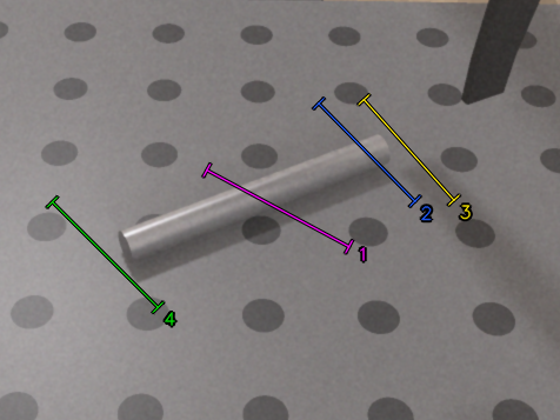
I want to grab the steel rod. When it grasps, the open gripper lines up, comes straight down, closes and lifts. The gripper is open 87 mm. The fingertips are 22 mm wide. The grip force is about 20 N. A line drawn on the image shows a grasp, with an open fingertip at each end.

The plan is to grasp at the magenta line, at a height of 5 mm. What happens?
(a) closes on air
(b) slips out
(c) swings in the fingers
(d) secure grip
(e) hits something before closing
d
